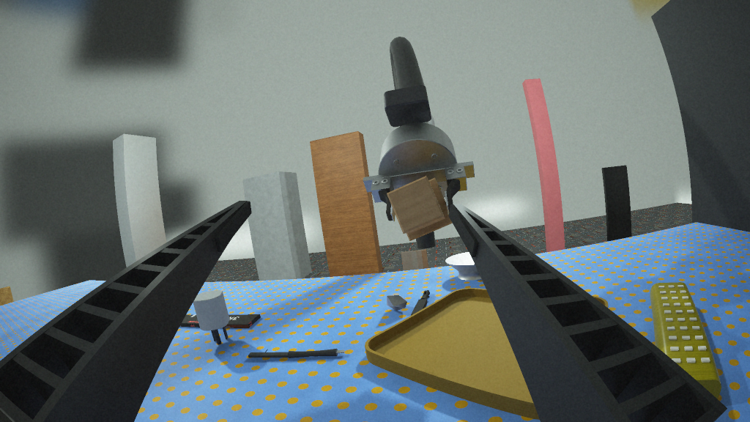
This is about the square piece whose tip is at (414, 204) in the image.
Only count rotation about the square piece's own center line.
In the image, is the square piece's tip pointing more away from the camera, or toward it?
toward

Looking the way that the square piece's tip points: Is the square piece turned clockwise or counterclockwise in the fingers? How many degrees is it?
clockwise, 16°

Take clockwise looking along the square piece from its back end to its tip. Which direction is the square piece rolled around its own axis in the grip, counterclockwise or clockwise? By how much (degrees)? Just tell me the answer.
clockwise, 16°

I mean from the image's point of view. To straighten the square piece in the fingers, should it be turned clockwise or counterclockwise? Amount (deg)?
clockwise, 16°

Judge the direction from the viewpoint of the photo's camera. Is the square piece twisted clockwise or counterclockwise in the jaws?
counterclockwise
